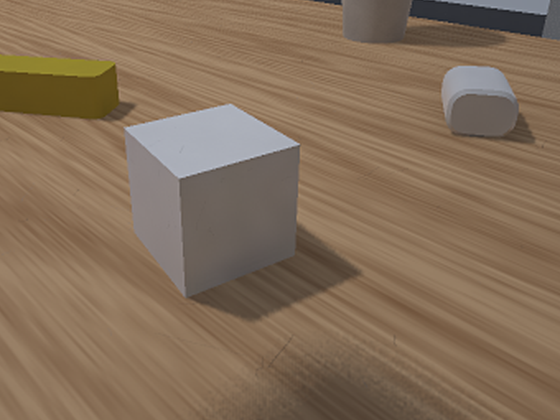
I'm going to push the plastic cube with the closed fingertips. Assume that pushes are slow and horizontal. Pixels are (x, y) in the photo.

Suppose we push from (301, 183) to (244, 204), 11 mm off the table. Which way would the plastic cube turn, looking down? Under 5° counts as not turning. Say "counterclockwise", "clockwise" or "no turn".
no turn
